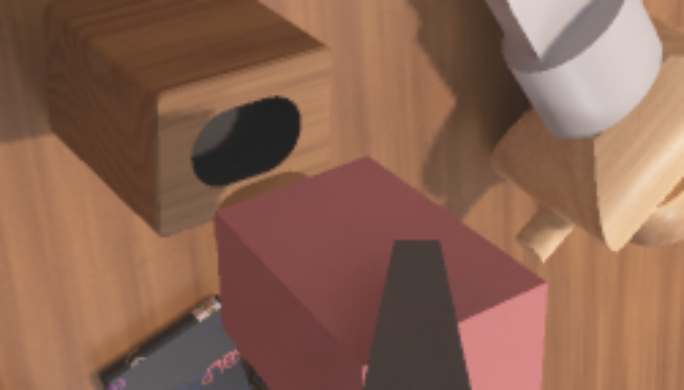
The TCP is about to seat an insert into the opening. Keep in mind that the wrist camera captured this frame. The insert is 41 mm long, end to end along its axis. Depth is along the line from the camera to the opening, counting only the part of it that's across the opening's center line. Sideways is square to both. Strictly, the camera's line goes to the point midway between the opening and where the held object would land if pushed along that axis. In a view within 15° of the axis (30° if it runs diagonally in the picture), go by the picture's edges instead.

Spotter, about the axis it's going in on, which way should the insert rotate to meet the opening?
Clockwise
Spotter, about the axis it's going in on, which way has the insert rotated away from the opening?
Counterclockwise
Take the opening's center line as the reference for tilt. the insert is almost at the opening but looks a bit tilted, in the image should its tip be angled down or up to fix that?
its tip should be angled down.
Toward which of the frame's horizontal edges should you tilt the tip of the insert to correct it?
Toward the bottom edge
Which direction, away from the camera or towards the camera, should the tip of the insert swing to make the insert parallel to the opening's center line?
Towards
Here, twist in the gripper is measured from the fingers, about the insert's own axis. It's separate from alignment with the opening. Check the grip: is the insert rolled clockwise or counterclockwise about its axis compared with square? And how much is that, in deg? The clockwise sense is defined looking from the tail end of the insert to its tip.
0°
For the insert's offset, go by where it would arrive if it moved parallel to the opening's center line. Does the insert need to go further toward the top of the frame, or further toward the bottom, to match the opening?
Further toward the top
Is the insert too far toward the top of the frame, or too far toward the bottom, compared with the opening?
Too far toward the bottom
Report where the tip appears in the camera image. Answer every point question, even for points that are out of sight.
[263, 209]
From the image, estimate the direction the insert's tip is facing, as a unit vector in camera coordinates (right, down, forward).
[-0.58, -0.34, 0.74]
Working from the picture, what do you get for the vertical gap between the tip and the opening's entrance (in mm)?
9 mm
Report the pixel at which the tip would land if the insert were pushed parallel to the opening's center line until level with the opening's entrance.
[225, 177]
